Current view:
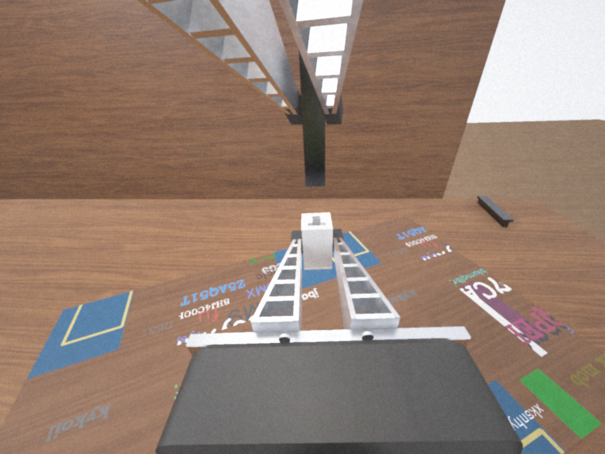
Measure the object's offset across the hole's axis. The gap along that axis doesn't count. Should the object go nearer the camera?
Yes
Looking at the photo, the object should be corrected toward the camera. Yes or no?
Yes
